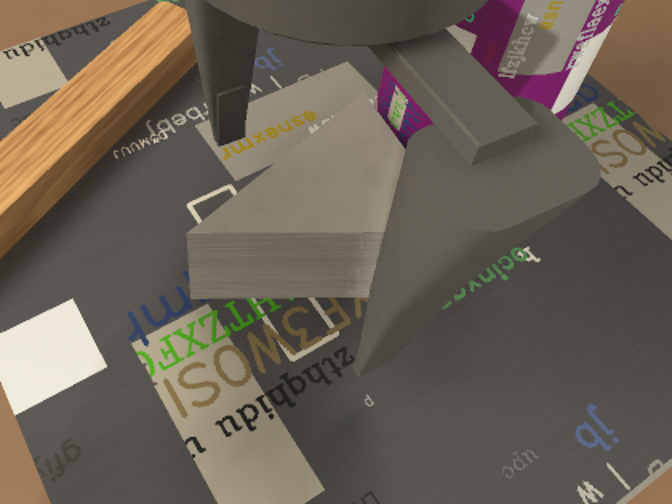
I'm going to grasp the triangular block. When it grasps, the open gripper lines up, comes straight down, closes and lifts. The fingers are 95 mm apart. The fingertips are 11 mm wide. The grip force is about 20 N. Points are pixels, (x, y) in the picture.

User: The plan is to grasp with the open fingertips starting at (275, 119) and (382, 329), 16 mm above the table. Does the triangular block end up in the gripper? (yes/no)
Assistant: yes
